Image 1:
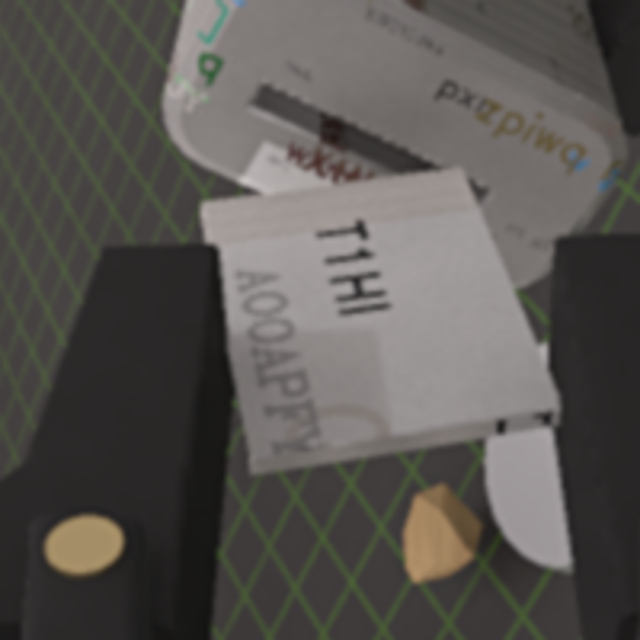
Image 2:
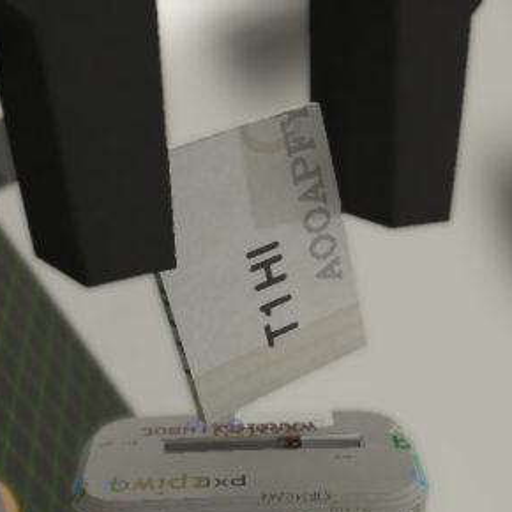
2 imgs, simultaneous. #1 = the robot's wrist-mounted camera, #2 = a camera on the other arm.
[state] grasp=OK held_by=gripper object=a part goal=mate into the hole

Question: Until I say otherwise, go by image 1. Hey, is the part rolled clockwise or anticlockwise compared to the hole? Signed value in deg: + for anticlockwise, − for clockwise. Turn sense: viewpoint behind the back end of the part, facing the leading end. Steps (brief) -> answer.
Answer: Across its leading end, its midline runs from [201, 210] to [461, 175]
Matched to the hole, that would run from [214, 153] to [442, 230]
So it's rolled about 31° anticlockwise
Answer: +31

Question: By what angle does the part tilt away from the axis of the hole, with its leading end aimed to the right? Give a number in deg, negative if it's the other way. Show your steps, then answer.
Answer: Leading end at [332, 192]
30 mm back along its center line: [403, 423]
If it were straight, that would be at [326, 409]
The difference has a component of 77.3 px to the right
At about 13.26 px/mm, that's 77.3 / 13.26 = 5.8 mm
Its back end leans asin(5.8 / 30) = 11° that way, so its leading end points to the left
Answer: -11

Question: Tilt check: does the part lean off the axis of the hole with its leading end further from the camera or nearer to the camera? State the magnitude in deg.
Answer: Nearer, 4 degrees

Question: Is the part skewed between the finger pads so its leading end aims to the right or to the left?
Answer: Left
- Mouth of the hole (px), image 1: [372, 150]
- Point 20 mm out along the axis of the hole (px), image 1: [374, 273]
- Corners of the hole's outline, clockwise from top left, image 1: [263, 84], [491, 193], [476, 214], [250, 107]
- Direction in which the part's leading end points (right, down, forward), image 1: [-0.20, -0.63, 0.75]
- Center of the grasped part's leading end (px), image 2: [286, 382]
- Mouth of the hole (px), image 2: [261, 442]
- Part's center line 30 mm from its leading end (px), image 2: [227, 147]
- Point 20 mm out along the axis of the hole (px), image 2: [258, 291]
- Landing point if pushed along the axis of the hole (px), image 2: [287, 435]
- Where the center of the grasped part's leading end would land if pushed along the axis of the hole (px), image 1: [333, 150]

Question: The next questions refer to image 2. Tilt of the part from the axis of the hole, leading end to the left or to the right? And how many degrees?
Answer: Right, 12 degrees
